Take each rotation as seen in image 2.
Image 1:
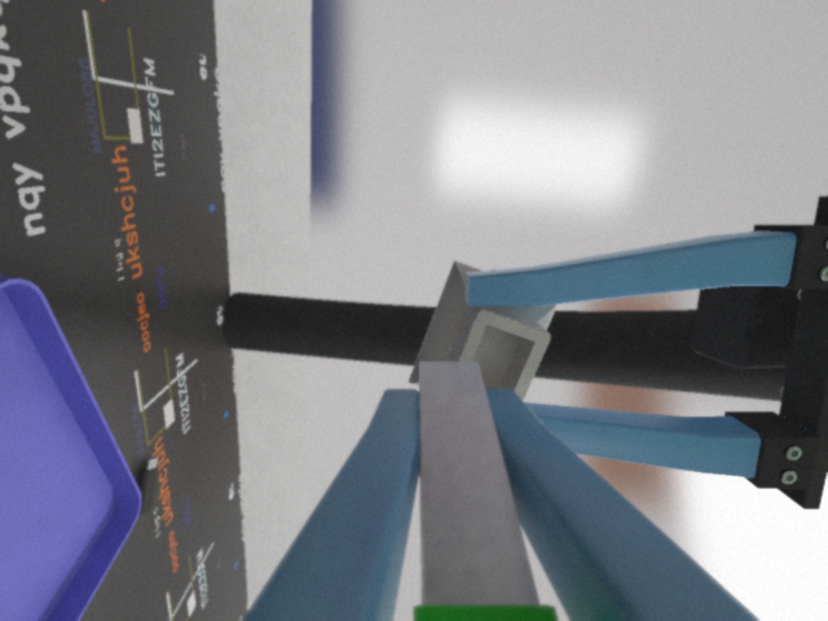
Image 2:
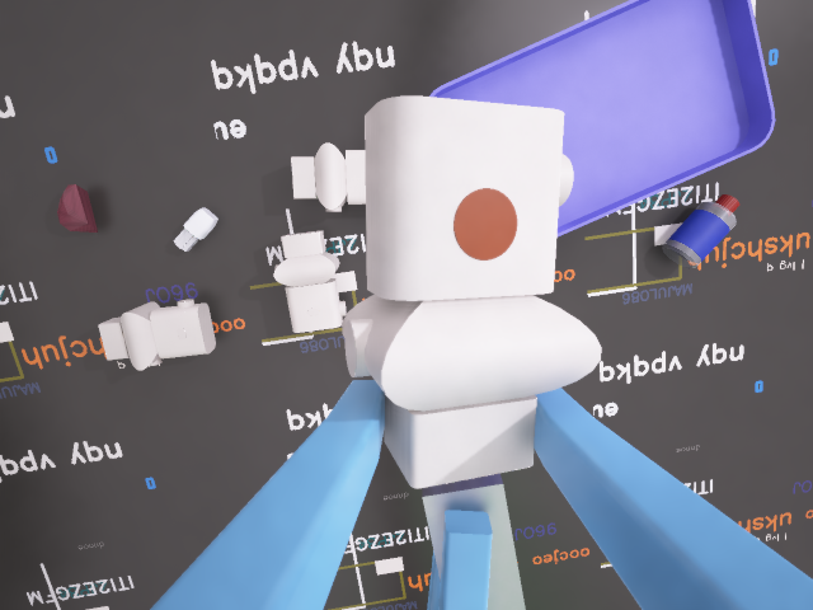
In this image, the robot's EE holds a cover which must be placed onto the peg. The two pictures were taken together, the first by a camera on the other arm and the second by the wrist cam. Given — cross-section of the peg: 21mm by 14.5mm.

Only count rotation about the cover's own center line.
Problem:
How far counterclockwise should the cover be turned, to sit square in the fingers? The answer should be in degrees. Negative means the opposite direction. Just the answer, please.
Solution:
-19.9
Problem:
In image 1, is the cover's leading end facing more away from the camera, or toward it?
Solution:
Toward
